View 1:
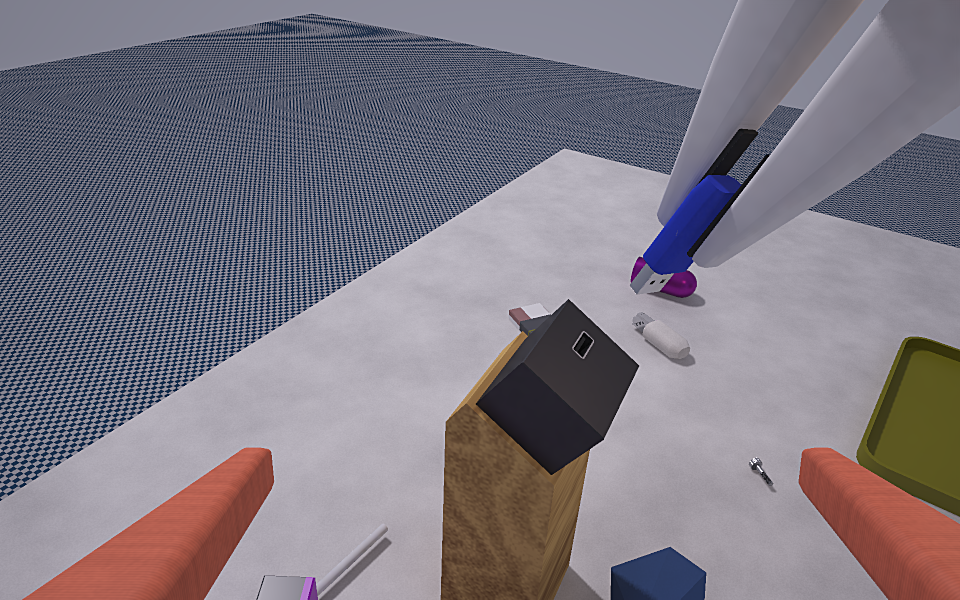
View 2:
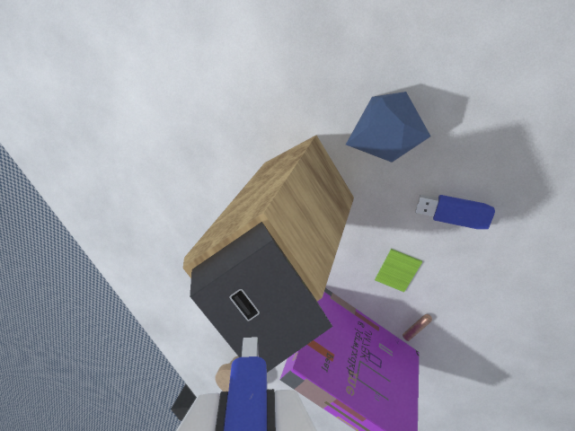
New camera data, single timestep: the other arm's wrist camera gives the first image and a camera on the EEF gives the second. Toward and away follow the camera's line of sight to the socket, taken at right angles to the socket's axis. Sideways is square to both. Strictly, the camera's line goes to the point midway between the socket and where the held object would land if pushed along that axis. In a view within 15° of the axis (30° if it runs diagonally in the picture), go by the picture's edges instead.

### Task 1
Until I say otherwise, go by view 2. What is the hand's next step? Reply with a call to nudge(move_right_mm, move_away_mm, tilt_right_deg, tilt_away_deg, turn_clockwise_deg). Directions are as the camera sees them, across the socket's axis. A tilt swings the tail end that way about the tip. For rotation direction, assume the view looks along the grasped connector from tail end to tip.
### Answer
nudge(1.3, 0.2, 9, -4, -31)

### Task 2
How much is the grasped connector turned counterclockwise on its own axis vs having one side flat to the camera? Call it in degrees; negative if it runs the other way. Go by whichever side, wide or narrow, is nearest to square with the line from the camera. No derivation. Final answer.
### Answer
5
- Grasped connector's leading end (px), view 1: [644, 288]
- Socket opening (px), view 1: [583, 344]
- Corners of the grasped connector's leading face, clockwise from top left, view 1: [628, 285], [651, 282], [659, 291], [636, 295]
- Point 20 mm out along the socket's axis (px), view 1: [618, 315]
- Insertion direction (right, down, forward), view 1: [-0.53, 0.56, 0.63]
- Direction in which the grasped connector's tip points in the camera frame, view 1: [-0.40, 0.67, 0.63]
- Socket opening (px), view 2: [244, 305]
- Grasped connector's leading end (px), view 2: [251, 353]
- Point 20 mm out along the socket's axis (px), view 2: [250, 330]
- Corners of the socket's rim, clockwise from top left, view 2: [230, 296], [240, 289], [258, 312], [248, 319]
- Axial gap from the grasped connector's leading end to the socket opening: 34.4 mm
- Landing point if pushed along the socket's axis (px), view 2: [241, 305]
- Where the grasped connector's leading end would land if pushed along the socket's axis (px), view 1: [581, 341]
